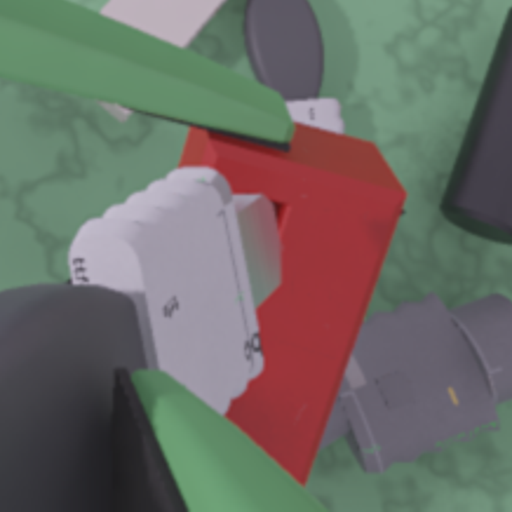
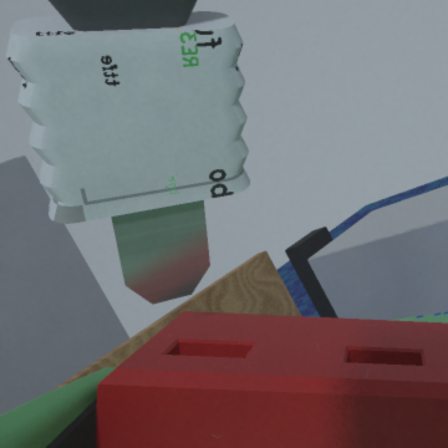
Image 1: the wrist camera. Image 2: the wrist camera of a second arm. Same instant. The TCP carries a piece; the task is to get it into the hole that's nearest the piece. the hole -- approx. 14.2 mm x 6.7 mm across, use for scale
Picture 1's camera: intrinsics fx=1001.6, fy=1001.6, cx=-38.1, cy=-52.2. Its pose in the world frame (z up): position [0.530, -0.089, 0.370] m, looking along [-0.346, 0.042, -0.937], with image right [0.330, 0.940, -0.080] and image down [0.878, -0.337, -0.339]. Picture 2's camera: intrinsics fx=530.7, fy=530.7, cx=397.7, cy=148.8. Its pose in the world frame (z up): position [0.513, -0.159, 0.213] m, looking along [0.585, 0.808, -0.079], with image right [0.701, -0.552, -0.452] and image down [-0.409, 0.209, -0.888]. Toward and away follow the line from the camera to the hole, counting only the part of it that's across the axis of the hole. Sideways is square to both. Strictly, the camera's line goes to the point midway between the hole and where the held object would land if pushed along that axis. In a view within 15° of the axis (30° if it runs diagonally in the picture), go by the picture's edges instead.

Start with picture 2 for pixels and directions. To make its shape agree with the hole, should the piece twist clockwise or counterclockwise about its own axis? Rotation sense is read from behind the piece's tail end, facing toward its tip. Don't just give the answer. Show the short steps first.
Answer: Across its tip, its midline runs from (151, 298) to (190, 289)
Matched to the hole, that would run from (153, 292) to (189, 295)
So it's rolled about 28° counterclockwise
Answer: clockwise
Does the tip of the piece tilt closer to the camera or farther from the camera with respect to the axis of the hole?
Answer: farther
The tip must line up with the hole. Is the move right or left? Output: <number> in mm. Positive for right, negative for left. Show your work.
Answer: Tip at (171, 293), hole at (210, 347)
Gap along the axis ≈ 10.3 mm
Pushed straight in, it lands at (168, 349)
Its miss has a component of 41.4 px left
Scale that way ≈ 5.77 px/mm
Offset = 41.4 / 5.77 = 7.2 mm
Answer: 7.2
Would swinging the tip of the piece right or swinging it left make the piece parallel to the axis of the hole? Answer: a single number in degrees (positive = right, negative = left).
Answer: -7
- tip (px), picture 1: (267, 225)
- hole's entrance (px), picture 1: (256, 238)
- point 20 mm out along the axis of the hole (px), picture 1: (272, 298)
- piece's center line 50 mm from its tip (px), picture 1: (122, 348)
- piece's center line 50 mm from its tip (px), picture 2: (131, 27)
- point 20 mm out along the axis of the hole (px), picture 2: (214, 242)
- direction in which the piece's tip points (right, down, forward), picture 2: [-0.09, 0.88, 0.47]
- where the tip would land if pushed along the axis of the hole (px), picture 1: (259, 198)
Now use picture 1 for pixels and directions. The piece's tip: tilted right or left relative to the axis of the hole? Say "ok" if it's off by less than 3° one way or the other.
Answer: right
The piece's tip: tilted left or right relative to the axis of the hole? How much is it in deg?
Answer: right, 24°
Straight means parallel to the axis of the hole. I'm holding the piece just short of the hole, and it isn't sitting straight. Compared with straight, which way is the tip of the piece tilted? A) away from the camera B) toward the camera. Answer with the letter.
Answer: A
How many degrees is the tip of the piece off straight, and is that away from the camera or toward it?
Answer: 13°, away from the camera
